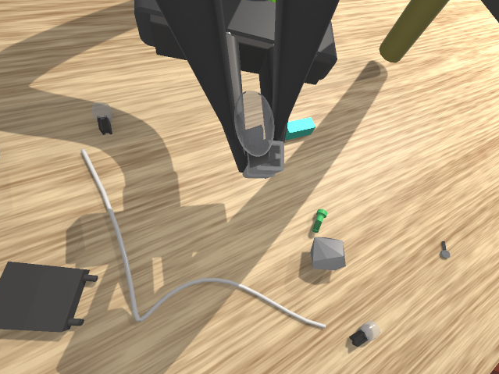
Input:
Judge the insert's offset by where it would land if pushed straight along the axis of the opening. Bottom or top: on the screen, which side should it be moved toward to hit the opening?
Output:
top

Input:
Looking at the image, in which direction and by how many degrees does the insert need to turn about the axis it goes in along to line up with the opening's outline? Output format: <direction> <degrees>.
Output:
clockwise 17.1

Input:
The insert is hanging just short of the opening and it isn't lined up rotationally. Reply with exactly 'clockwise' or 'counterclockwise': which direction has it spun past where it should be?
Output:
counterclockwise

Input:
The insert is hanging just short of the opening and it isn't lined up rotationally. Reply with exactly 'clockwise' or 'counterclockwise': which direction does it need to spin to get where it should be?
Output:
clockwise

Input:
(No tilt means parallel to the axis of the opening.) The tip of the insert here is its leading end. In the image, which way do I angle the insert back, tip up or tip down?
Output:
Tip up

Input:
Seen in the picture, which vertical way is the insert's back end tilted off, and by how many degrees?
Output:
Up, 14.8°

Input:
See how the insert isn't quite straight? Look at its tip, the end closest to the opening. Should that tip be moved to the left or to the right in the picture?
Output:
Left

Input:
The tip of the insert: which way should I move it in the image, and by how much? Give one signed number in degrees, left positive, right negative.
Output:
16.9°

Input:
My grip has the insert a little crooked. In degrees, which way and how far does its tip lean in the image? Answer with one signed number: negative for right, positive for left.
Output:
-16.9°

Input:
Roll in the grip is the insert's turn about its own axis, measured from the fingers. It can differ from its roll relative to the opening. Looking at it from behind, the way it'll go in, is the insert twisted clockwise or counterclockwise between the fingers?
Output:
counterclockwise

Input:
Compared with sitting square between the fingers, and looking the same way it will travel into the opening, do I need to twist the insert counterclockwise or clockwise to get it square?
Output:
clockwise

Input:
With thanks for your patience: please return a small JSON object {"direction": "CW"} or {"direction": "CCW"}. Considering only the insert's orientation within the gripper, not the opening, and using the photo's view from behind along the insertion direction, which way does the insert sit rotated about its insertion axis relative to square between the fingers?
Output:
{"direction": "CCW"}

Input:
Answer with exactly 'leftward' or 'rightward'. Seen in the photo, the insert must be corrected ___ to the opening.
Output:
rightward

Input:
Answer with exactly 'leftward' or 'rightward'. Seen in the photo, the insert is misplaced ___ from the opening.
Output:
leftward
